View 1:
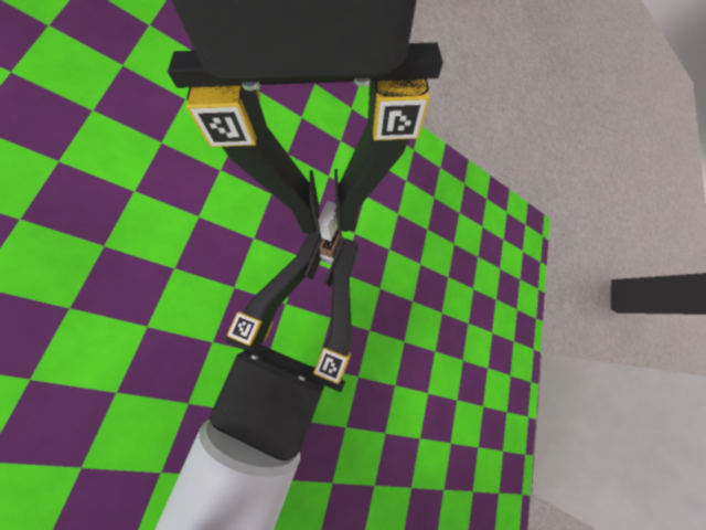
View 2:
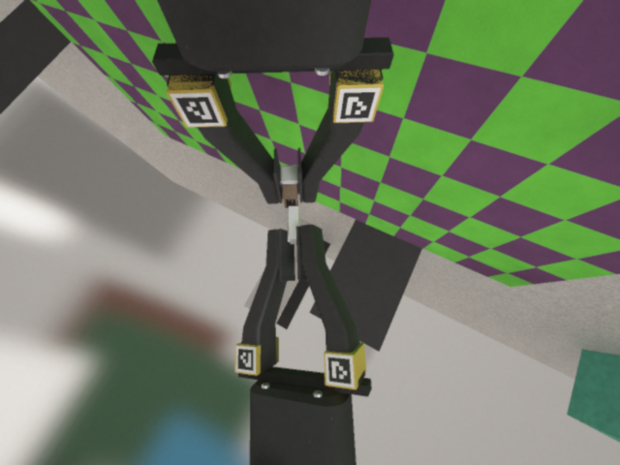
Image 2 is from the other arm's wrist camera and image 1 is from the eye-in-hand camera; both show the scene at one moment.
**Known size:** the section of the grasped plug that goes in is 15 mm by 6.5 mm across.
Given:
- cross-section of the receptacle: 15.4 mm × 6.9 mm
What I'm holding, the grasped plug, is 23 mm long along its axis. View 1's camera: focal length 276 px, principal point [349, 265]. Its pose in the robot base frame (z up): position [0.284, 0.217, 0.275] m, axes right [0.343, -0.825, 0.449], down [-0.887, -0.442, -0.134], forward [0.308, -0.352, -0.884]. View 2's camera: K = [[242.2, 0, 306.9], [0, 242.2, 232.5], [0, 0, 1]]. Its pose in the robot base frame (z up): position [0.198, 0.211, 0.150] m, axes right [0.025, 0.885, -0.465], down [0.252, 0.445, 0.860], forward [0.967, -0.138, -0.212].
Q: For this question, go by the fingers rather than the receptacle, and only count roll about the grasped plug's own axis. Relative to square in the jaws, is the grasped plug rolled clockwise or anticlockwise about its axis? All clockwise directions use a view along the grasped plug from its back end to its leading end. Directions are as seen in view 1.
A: clockwise

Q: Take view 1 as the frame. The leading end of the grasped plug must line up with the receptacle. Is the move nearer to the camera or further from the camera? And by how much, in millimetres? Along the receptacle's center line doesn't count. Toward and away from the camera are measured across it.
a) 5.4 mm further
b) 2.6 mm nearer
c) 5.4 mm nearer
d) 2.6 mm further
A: c

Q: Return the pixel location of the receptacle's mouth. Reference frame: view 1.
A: [330, 239]

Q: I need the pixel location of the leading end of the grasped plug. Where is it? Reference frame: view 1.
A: [330, 230]

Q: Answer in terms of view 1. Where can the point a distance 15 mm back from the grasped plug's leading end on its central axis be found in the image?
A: [328, 219]

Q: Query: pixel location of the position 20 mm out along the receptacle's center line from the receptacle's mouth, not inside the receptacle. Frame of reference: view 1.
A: [327, 225]

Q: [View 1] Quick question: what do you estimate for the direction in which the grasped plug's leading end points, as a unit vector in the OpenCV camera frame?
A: [0.02, 0.34, 0.94]

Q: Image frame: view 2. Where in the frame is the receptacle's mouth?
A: [290, 203]

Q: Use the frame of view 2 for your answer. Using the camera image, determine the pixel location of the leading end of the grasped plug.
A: [294, 209]

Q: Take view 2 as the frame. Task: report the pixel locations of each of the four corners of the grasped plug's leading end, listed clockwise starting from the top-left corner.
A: [288, 206], [298, 205], [299, 213], [290, 213]

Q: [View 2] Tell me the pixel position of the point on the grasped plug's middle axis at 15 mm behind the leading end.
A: [294, 230]

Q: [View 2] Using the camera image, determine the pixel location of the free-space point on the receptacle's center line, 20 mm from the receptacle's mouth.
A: [291, 231]

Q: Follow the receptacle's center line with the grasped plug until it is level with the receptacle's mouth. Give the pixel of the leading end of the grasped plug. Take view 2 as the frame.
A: [293, 206]

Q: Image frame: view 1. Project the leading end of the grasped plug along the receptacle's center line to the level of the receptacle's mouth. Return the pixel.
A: [331, 232]
